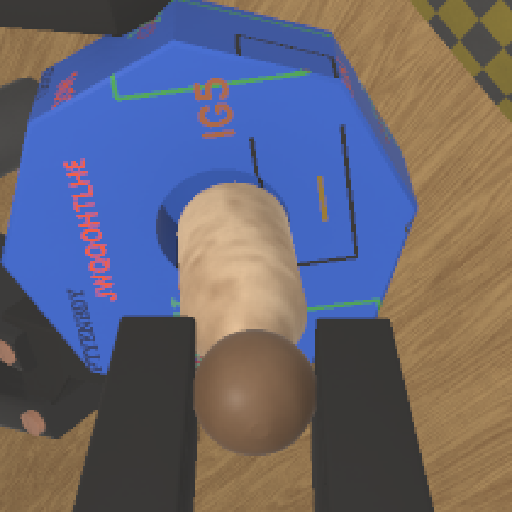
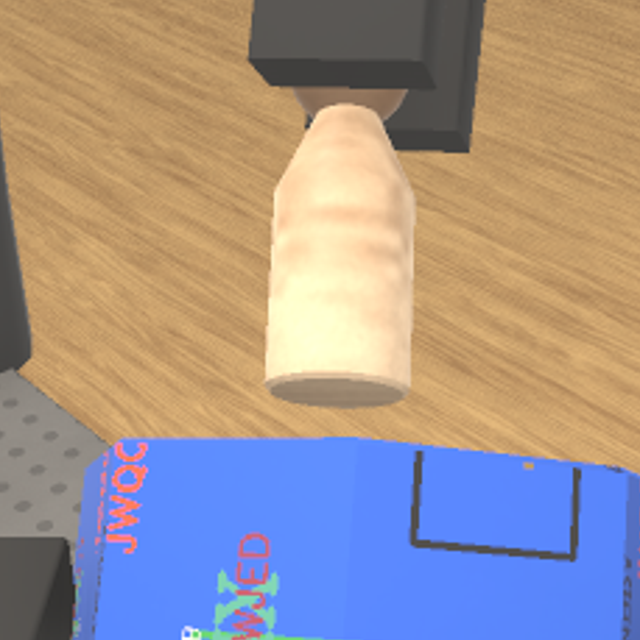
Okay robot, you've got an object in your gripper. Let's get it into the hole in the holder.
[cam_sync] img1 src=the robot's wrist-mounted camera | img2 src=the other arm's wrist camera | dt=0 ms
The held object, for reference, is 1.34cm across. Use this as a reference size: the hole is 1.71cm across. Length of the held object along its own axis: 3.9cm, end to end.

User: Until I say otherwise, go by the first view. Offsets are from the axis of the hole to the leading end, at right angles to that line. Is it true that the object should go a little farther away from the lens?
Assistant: Yes

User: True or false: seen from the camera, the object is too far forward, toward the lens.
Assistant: True

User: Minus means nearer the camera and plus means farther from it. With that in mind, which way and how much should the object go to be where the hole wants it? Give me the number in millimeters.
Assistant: +4.5 mm

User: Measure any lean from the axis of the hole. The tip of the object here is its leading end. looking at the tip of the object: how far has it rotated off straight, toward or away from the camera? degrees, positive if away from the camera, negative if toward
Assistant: +2.8°

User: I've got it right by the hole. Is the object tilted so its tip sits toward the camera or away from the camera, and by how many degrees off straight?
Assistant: Tip away from the camera, 2.8°

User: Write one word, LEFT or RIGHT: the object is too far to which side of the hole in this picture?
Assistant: RIGHT

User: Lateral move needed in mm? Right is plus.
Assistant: -1.2 mm

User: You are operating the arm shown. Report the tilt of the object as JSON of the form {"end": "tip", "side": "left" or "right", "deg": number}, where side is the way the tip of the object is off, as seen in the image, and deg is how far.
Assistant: {"end": "tip", "side": "left", "deg": 2.7}

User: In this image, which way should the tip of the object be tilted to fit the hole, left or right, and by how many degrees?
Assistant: Right, 2.7 degrees

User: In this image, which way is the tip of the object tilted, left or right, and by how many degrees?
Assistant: Left, 2.7 degrees
